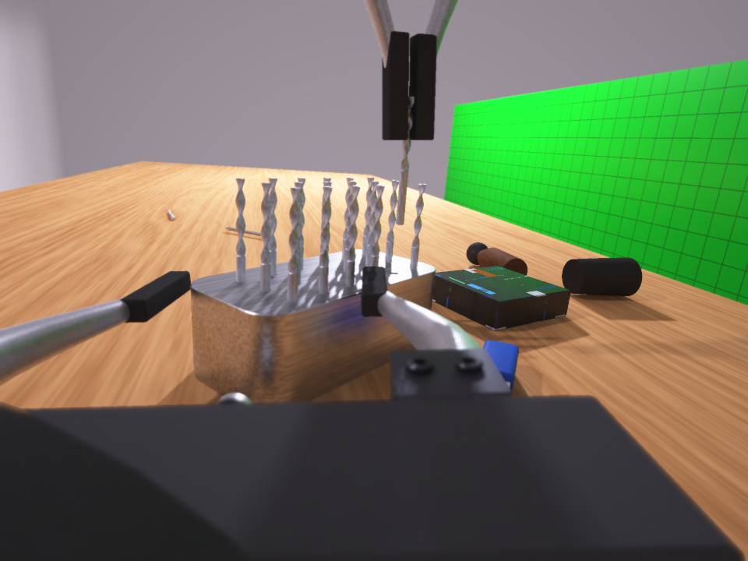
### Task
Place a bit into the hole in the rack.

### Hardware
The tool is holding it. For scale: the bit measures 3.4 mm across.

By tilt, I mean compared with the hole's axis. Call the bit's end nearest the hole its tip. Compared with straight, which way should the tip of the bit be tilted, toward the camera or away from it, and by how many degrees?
Toward the camera, 4°

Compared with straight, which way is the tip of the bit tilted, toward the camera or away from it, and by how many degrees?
Away from the camera, 4°

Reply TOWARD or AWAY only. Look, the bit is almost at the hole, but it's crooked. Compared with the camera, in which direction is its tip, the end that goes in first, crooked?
AWAY
